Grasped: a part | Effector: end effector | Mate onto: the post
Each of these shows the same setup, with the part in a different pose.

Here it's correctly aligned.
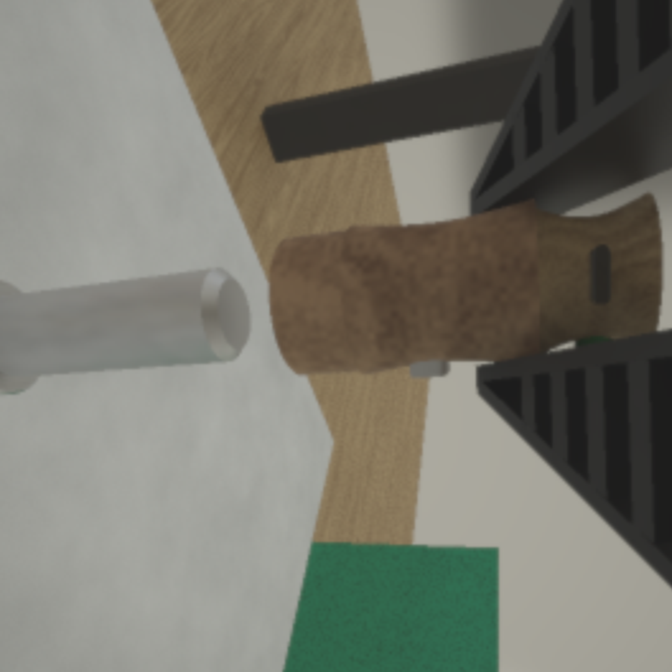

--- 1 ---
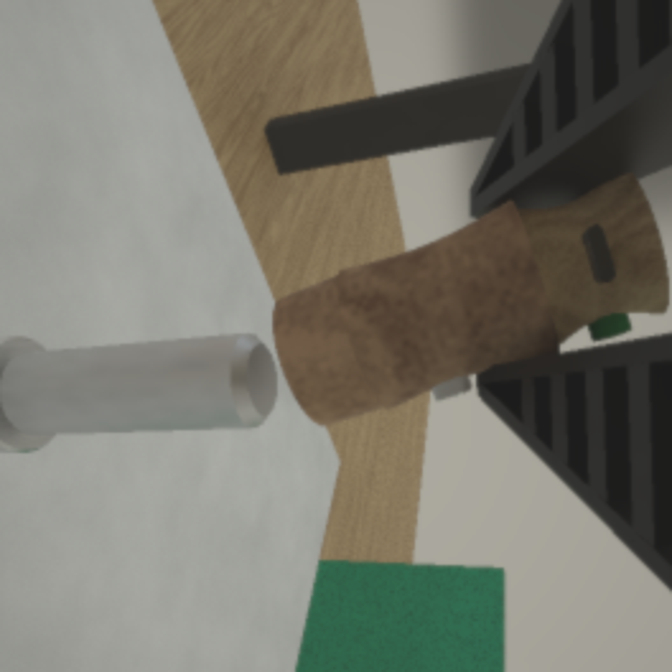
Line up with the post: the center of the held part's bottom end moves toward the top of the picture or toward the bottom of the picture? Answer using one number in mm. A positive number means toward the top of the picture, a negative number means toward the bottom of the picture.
-2.3
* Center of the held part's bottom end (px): [304, 362]
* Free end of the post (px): [263, 380]
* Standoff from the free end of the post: 6.7 mm

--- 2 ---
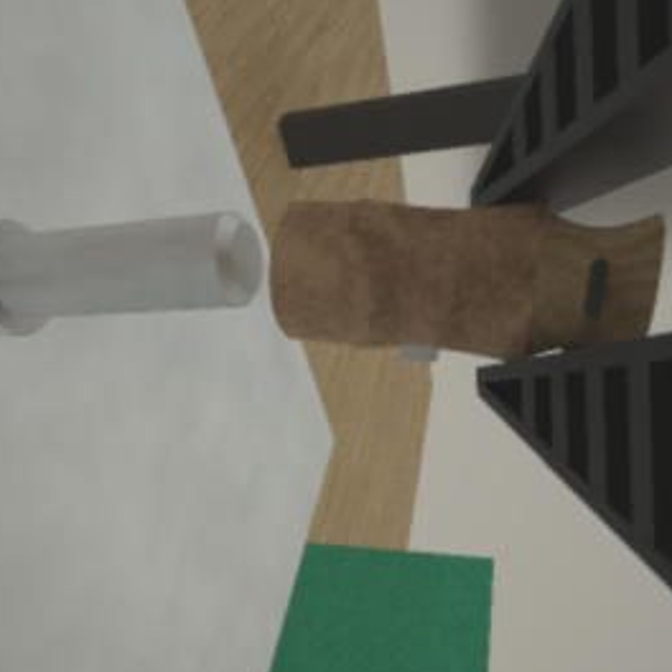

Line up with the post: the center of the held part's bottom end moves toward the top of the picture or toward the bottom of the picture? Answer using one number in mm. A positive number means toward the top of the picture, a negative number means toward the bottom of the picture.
+2.6
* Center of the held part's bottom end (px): [297, 272]
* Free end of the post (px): [248, 259]
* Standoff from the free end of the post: 8.5 mm

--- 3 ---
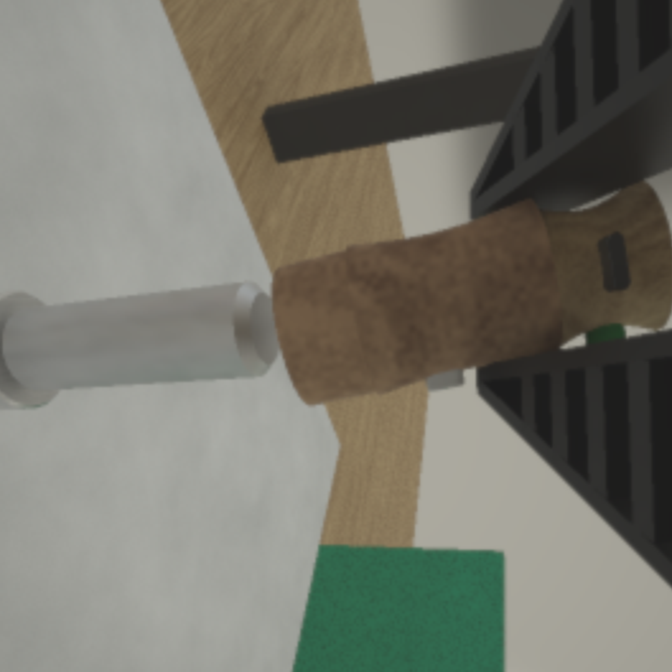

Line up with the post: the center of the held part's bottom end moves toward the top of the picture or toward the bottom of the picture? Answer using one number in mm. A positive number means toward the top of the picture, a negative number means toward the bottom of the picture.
+1.8
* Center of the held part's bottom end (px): [295, 337]
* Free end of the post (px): [266, 328]
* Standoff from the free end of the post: 6.2 mm

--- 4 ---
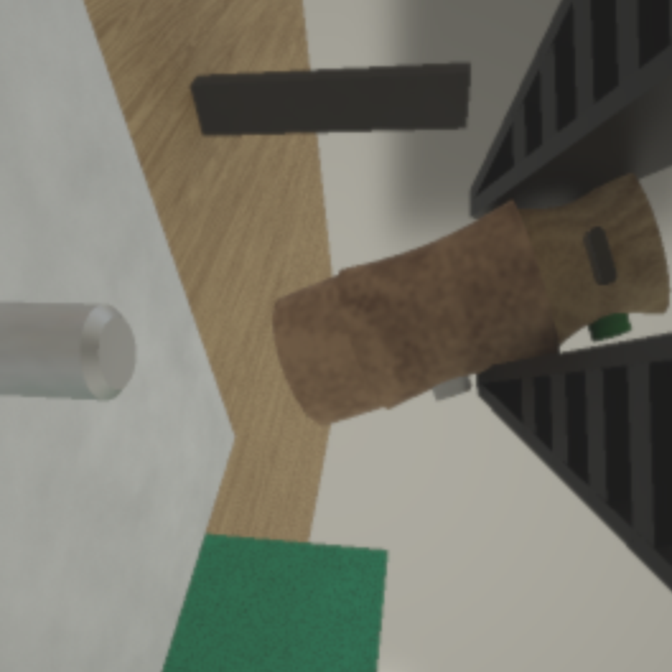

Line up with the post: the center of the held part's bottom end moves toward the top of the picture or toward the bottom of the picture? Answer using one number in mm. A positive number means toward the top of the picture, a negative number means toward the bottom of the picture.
+0.3
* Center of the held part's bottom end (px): [304, 362]
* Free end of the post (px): [118, 353]
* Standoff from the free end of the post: 29.2 mm

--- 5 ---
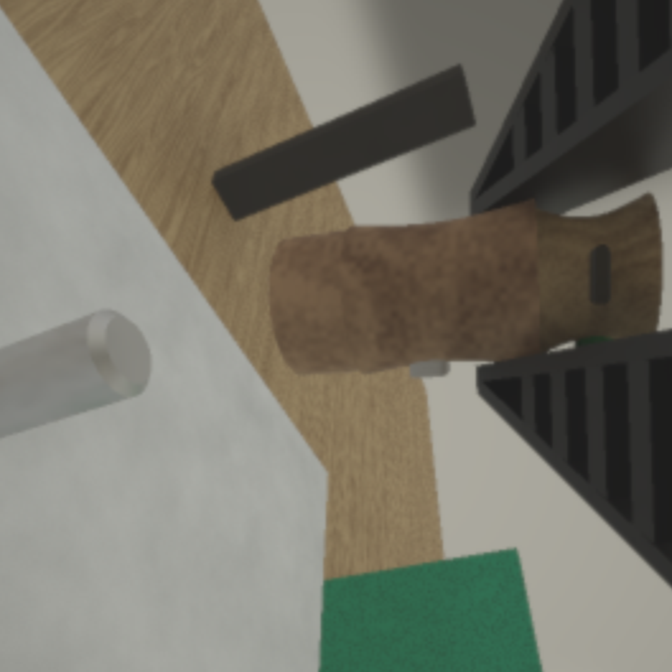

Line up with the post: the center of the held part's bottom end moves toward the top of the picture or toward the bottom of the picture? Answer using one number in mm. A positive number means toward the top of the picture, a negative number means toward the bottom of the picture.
+2.1
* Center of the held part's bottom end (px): [295, 308]
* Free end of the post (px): [129, 350]
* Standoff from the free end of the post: 28.9 mm

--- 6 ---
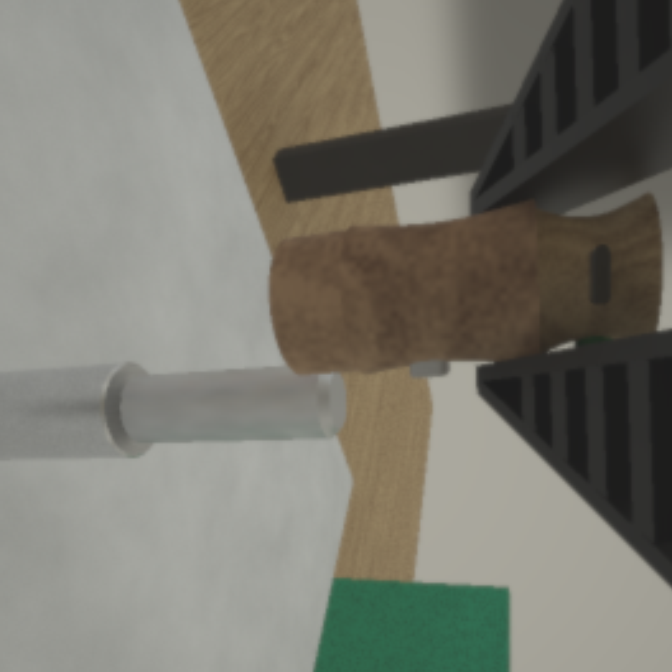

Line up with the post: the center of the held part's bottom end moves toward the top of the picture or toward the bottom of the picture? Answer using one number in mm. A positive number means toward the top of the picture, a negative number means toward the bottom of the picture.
-16.6
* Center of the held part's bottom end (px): [295, 308]
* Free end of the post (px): [338, 400]
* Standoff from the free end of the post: 1.6 mm

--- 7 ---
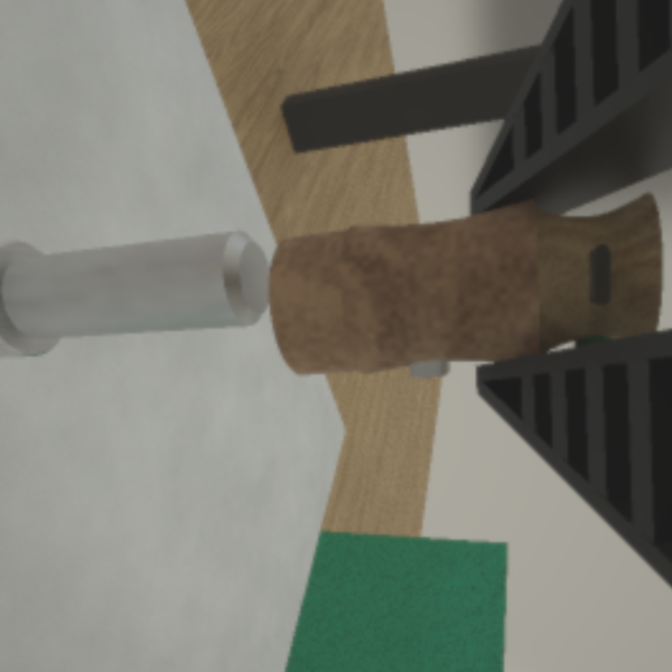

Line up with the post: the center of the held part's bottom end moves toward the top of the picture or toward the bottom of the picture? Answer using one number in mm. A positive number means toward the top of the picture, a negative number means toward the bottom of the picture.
+5.1
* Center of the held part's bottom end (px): [295, 308]
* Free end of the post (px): [256, 278]
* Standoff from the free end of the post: 7.3 mm
